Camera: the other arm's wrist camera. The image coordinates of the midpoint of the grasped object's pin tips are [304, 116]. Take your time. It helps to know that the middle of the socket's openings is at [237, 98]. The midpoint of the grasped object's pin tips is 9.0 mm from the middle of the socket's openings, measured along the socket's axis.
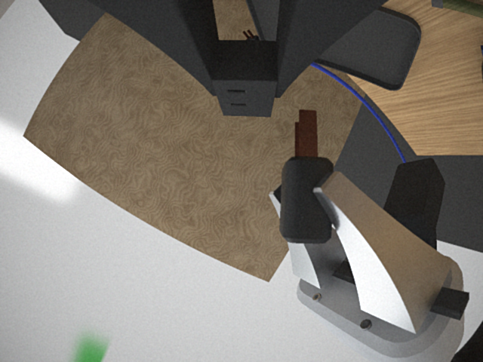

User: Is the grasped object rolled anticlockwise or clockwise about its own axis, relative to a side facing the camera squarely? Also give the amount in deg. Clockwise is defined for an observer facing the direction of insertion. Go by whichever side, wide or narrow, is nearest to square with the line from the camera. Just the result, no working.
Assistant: Clockwise, 10°

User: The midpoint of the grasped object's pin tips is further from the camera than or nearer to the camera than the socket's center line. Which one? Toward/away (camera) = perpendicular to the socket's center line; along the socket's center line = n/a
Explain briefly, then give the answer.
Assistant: Tip at [304, 116], socket at [237, 98]
Gap along the axis ≈ 9.0 mm
Pushed straight in, it lands at [303, 96]
Its miss has a component of 4.2 px nearer to the camera
Scale that way ≈ 1.11 px/mm
Offset = 4.2 / 1.11 = 3.8 mm
Answer: Nearer

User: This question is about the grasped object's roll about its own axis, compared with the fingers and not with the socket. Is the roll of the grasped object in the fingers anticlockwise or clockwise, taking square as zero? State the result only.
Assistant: Anticlockwise

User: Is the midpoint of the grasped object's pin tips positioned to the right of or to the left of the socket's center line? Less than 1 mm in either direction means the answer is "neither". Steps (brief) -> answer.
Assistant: Tip at [304, 116], socket at [237, 98]
Gap along the axis ≈ 9.0 mm
Pushed straight in, it lands at [303, 96]
Its miss has a component of 66.7 px to the right
Scale that way ≈ 2.47 px/mm
Offset = 66.7 / 2.47 = 27.0 mm
Answer: Right
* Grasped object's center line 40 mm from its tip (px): [303, 222]
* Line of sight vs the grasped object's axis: 68°
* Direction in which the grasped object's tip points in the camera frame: [0.05, -0.99, 0.10]
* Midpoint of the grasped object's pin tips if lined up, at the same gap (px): [236, 118]
